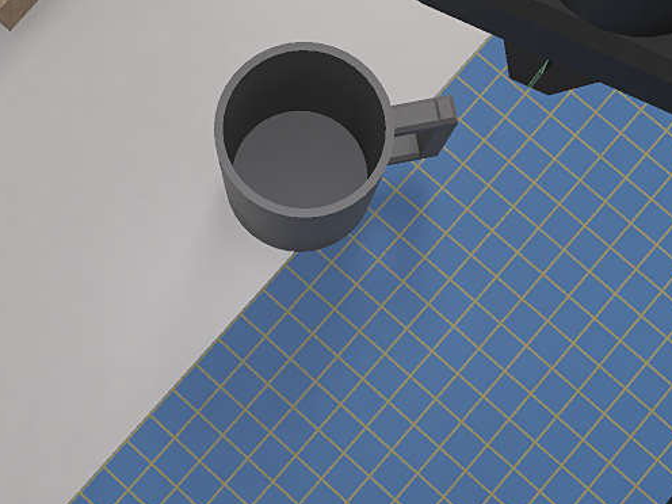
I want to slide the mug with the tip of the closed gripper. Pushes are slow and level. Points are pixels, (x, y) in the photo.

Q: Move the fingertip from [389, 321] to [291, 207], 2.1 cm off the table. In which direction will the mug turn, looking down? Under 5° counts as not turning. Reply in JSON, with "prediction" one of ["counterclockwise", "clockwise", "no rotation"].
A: {"prediction": "clockwise"}
